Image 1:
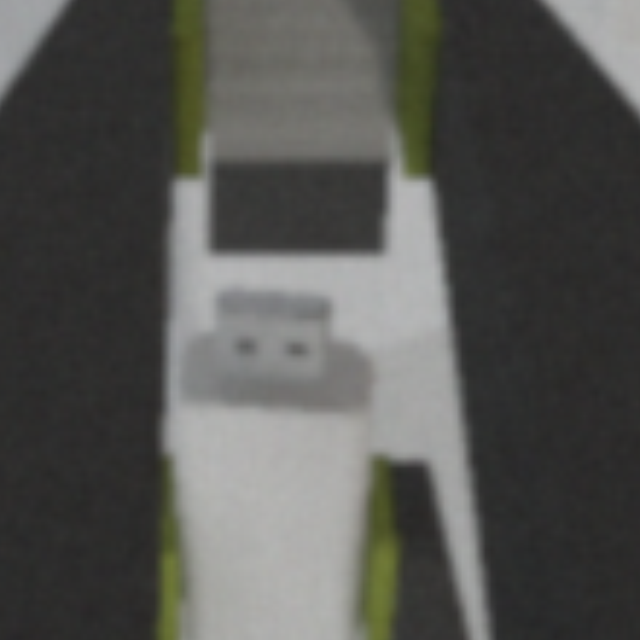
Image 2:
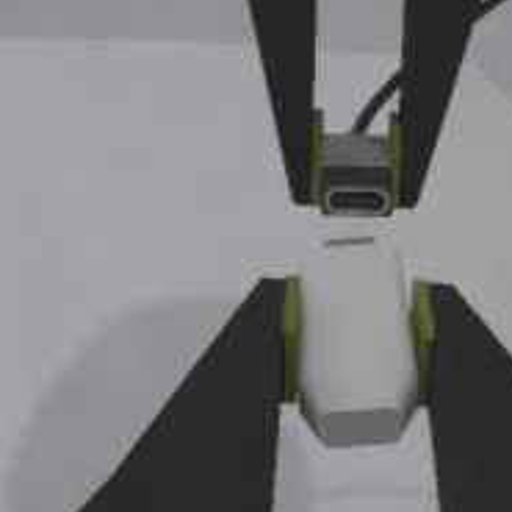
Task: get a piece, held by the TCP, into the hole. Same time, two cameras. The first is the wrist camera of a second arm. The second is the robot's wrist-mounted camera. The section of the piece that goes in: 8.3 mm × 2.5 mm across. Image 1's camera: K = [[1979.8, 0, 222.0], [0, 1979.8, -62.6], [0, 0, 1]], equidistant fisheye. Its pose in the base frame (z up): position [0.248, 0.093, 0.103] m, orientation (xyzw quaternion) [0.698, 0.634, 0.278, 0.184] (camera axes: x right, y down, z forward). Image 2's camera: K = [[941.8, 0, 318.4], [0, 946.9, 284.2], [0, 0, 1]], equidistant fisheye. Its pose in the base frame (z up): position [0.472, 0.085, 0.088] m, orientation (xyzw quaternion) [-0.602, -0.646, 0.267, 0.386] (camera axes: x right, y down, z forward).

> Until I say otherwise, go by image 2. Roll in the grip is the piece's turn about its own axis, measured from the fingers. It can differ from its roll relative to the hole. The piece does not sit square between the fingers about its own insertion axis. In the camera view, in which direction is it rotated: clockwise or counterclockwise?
Counterclockwise
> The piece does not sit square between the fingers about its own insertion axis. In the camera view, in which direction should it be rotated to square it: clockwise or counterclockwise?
Clockwise
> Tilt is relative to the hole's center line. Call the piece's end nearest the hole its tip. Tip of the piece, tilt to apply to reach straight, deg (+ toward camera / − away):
-2°
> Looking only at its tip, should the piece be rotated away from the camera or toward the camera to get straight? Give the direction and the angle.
Away from the camera, 2°
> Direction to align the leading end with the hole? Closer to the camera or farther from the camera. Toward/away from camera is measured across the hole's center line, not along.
Closer
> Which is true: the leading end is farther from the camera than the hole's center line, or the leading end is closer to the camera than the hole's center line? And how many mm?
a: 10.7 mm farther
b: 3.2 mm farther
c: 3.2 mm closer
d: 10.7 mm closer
b
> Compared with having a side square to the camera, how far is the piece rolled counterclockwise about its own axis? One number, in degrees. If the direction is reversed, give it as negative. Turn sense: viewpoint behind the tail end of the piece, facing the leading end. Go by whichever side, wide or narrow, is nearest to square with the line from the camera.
1
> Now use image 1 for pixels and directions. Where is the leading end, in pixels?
(273, 301)
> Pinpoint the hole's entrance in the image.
(294, 231)
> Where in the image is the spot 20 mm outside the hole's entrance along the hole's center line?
(288, 443)
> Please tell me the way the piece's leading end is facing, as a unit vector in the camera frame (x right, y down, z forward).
[-0.02, -0.83, -0.56]
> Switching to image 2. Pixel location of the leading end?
(349, 245)
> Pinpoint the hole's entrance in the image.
(357, 201)
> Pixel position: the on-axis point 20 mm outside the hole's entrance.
(360, 258)
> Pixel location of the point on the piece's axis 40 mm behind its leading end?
(358, 408)
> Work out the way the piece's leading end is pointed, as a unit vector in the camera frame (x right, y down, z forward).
[0.00, -0.50, 0.86]
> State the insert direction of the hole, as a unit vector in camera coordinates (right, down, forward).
[0.02, -0.48, 0.88]
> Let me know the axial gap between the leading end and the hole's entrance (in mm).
9.2 mm
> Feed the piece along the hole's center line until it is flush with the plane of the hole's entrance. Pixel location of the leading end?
(348, 219)
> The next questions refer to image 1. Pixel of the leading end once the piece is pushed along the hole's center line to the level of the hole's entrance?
(275, 199)
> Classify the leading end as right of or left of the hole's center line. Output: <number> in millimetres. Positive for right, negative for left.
-1.3
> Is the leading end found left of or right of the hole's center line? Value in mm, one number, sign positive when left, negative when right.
1.3
